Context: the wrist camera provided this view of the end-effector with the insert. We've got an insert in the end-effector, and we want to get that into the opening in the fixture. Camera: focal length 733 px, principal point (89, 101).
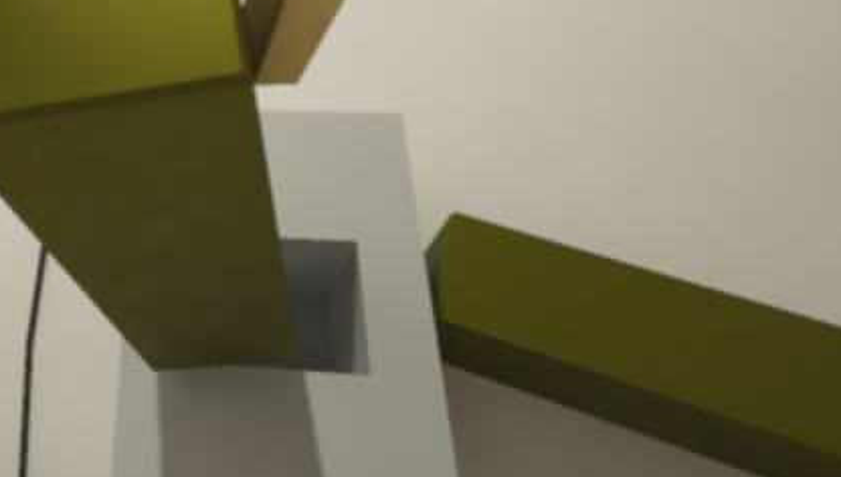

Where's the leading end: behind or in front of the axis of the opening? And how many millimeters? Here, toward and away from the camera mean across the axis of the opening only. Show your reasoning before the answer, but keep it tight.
Leading end at (217, 296), opening at (293, 301)
Gap along the axis ≈ 14.0 mm
Pushed straight in, it lands at (216, 310)
Its miss has a component of 29.9 px toward the viewer
Scale that way ≈ 3.07 px/mm
Offset = 29.9 / 3.07 = 9.7 mm
Answer: In front, 9.7 mm
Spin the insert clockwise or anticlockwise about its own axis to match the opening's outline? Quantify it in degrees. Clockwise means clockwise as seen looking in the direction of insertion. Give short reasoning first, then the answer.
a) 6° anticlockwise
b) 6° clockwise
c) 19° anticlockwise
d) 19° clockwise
Across its leading end, its midline runs from (154, 302) to (283, 289)
Matched to the opening, that would run from (154, 295) to (284, 296)
So it's rolled about 6° anticlockwise
Answer: b
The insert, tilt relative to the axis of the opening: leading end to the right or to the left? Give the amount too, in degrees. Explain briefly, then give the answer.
Leading end at (217, 296)
50 mm back along its center line: (191, 233)
If it were straight, that would be at (223, 229)
The difference has a component of 29.8 px to the left
At about 4.14 px/mm, that's 29.8 / 4.14 = 7.2 mm
Its tail end leans asin(7.2 / 50) = 8° that way, so its leading end points to the right
Answer: Right, 8°
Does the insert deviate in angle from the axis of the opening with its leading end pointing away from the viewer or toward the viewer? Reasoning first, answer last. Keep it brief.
Leading end at (217, 296)
50 mm back along its center line: (191, 233)
If it were straight, that would be at (223, 229)
The difference has a component of 10.4 px toward the viewer
At about 3.78 px/mm, that's 10.4 / 3.78 = 2.8 mm
Its tail end leans asin(2.8 / 50) = 3° that way, so its leading end points away from the viewer
Answer: Away
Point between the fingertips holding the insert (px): (108, 50)
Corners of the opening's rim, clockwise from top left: (225, 235), (357, 241), (371, 375), (225, 365)
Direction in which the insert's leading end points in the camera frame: [0.27, 0.52, 0.81]
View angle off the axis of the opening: 20°
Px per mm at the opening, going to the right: 3.3
